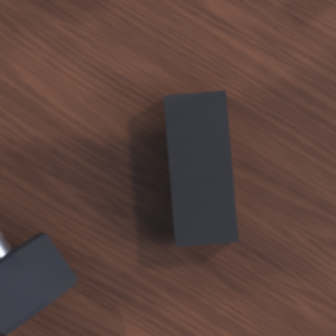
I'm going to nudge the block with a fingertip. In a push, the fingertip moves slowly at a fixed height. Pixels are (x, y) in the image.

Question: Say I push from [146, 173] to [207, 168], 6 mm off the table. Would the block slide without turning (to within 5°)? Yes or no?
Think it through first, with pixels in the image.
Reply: In the image, it goes mostly right.
The center of mass is at [200, 168].
The push's line passes through the center of mass.
Pushing right, through the center of mass, slides it with almost no turn.
Answer: Yes
